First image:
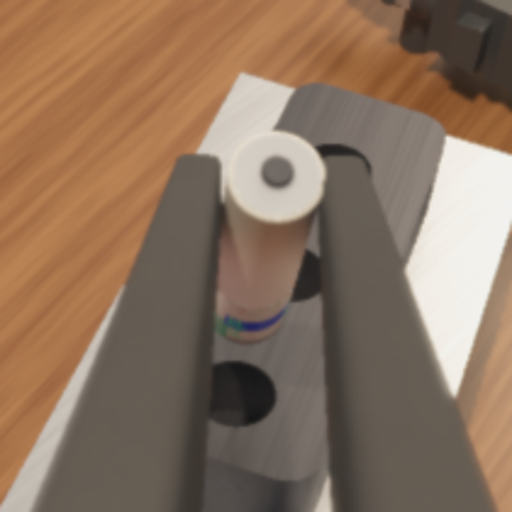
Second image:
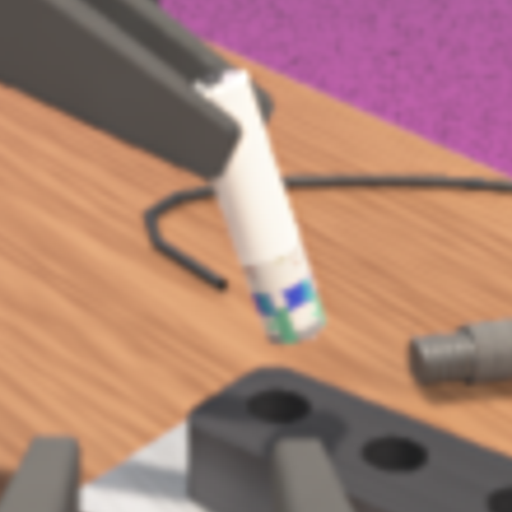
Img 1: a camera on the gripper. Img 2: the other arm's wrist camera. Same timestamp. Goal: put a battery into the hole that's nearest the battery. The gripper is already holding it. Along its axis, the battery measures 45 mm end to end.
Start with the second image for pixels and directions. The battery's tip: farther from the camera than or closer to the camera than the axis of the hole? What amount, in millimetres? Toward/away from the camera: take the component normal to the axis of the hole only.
Closer, 0.8 mm

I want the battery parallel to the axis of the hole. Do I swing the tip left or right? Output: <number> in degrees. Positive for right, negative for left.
-20

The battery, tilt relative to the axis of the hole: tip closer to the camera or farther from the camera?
Closer

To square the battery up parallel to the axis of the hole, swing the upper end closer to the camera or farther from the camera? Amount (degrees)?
Closer, 6°
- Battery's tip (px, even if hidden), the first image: (245, 308)
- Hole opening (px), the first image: (235, 393)
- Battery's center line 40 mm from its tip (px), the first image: (273, 189)
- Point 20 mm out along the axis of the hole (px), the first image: (248, 300)
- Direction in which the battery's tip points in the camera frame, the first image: [-0.15, 0.35, 0.93]
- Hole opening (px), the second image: (278, 406)
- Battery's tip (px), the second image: (297, 332)
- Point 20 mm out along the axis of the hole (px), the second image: (283, 304)
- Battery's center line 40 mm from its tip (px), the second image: (221, 107)
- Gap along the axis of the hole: 15.2 mm
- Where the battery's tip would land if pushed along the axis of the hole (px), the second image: (293, 409)
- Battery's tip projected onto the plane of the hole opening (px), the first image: (236, 377)
